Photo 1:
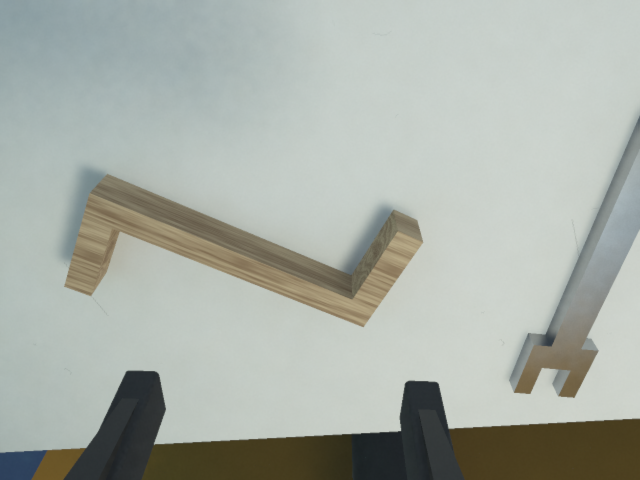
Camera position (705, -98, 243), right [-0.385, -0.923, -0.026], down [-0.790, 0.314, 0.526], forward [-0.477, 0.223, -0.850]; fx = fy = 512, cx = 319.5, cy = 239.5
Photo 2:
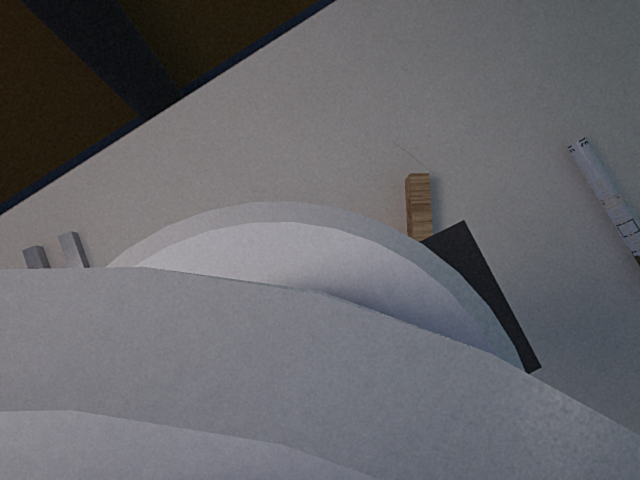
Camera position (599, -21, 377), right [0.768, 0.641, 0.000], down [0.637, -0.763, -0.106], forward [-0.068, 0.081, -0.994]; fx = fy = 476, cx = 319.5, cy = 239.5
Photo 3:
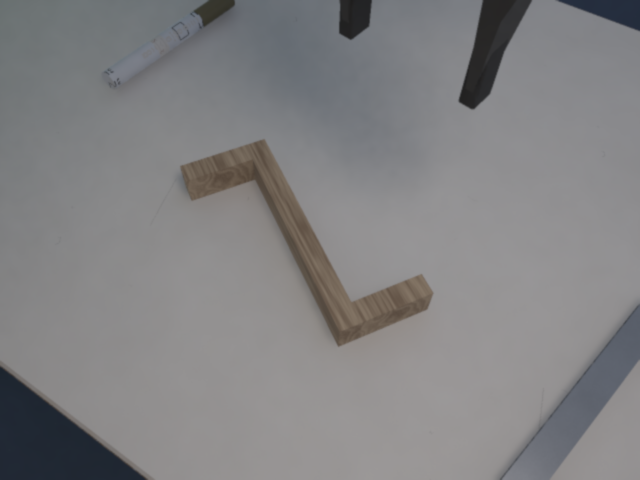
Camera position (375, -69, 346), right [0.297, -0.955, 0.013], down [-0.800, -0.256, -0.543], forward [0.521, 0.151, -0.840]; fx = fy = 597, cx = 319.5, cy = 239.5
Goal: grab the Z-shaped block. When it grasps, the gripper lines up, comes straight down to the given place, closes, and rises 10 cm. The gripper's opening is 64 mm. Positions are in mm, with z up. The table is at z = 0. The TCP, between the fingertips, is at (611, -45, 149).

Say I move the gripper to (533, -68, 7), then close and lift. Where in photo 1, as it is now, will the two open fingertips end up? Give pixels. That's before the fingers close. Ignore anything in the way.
(341, 274) and (454, 278)

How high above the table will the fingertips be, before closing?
7 mm

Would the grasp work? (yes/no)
no

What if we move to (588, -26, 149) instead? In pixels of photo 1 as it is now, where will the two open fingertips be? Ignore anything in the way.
(146, 455) and (361, 463)

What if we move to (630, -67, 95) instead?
(233, 210) and (427, 216)
